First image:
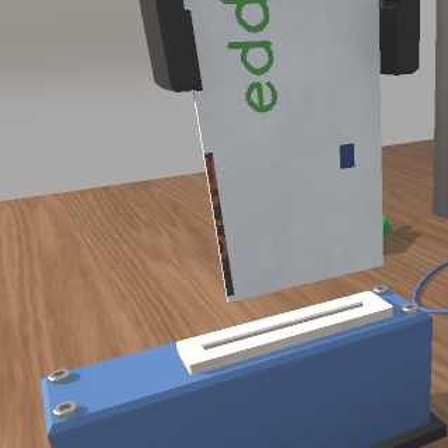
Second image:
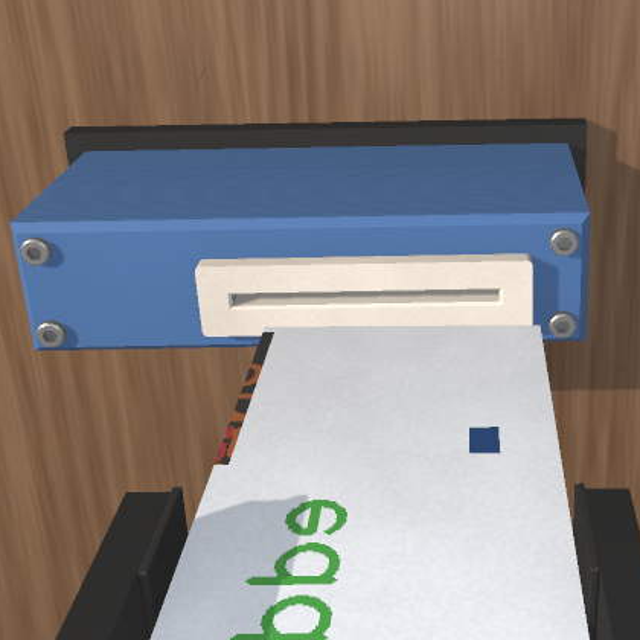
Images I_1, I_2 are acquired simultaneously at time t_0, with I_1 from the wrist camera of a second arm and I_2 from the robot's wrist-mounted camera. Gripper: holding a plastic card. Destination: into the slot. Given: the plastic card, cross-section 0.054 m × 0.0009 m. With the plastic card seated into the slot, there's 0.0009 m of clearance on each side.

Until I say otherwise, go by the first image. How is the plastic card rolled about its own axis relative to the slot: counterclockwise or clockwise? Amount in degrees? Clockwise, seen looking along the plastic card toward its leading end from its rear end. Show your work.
Across its leading end, its midline runs from [232, 301] to [379, 266]
Matched to the slot, that would run from [232, 302] to [378, 266]
So it's rolled about 1° clockwise
Final answer: clockwise, 1°
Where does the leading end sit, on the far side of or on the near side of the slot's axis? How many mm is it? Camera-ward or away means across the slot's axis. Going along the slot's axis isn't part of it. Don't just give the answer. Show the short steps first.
The first image: leading end at [310, 283], slot at [289, 323]
The second image: leading end at [402, 327], slot at [365, 299]
Let g be the gap along the axis, d the offset away from the first image's camera, and s the offset to the right in the first image
s ≈ 7.7 mm
In the first image it looks 12.2 mm out along the axis: 0.89 g + 0.45 d - 0.01 s = 12.2
In the second image it looks 4.2 mm out along the axis: 0.47 g - 0.87 d + 0.15 s = 4.2
Solving: g = 12.2 mm, d = 3.1 mm
Final answer: far side, 3.1 mm
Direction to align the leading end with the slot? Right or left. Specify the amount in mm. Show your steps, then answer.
Leading end at [310, 283], slot at [289, 323]
Gap along the axis ≈ 12.2 mm
Pushed straight in, it lands at [312, 317]
Its miss has a component of 23.8 px right
Scale that way ≈ 3.08 px/mm
Offset = 23.8 / 3.08 = 7.7 mm
Final answer: left, 7.7 mm
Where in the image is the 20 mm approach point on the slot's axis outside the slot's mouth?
[283, 265]
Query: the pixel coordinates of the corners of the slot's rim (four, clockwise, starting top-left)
[203, 345], [362, 301], [366, 304], [205, 348]
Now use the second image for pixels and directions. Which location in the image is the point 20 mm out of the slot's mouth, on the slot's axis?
[356, 349]
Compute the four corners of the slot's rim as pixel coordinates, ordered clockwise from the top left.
[230, 295], [499, 291], [499, 302], [232, 307]
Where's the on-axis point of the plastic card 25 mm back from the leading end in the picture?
[395, 399]
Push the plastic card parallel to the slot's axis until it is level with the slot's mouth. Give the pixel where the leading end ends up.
[405, 298]
